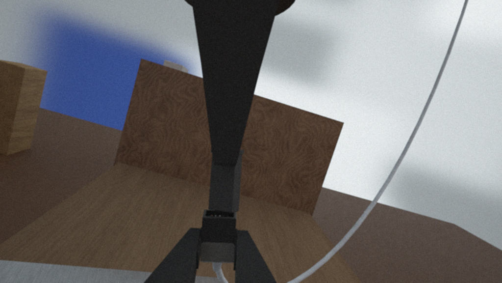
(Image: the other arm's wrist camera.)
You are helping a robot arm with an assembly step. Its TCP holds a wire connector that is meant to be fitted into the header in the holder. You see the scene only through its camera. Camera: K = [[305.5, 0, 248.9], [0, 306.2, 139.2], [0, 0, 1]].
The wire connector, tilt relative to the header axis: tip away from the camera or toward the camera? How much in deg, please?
Toward, 15 deg
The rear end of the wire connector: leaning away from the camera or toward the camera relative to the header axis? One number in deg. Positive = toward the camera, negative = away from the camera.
-15
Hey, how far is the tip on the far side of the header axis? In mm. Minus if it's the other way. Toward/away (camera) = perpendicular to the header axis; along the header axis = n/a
-5
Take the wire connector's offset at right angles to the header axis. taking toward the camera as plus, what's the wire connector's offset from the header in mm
+5 mm
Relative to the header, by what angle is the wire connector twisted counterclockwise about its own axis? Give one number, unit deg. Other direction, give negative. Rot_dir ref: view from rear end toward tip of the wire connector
-30
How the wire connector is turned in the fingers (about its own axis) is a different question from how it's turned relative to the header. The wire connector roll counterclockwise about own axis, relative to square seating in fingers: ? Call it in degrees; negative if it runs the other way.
-30
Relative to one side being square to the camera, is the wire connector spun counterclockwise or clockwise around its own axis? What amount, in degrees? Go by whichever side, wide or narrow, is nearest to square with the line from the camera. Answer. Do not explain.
Clockwise, 31 deg
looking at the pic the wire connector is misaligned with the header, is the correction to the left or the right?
to the left
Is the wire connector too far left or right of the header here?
right
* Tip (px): (223, 210)
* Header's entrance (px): (219, 213)
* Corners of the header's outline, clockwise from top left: (206, 210), (233, 211), (233, 217), (205, 216)
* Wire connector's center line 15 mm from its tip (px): (225, 178)
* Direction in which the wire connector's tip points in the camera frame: [-0.06, 0.99, -0.09]
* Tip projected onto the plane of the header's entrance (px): (223, 217)
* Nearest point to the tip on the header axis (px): (220, 206)
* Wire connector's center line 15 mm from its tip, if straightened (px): (225, 180)
